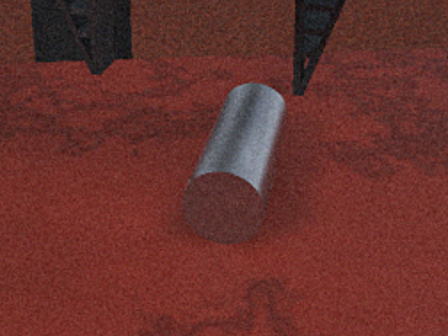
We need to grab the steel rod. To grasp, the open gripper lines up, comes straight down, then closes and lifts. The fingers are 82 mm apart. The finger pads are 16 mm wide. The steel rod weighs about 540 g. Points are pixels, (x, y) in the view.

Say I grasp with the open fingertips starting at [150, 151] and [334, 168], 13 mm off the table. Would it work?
Yes
